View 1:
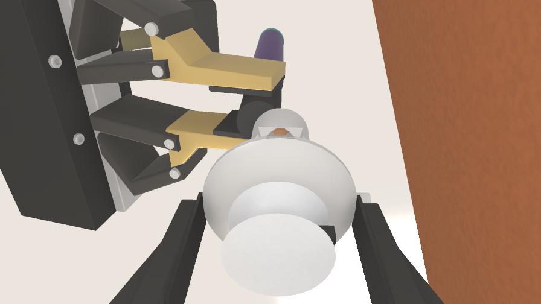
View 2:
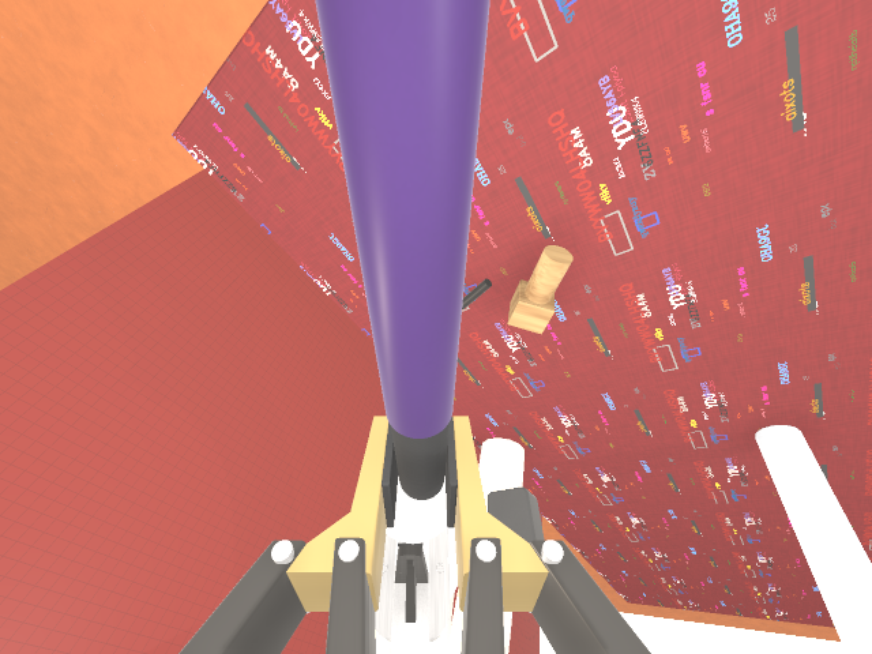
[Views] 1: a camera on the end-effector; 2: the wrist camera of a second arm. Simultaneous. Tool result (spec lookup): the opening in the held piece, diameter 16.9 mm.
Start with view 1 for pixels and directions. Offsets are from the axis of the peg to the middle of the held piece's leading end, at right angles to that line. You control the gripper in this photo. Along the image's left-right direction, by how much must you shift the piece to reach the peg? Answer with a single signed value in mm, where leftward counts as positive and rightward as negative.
+8.3 mm
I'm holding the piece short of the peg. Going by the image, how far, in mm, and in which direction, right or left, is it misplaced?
8.3 mm, right
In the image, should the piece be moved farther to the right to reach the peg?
No
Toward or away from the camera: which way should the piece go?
Toward the camera
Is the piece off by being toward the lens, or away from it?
Away from the lens, 3.8 mm.
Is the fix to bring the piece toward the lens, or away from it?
Toward the lens, 3.8 mm.
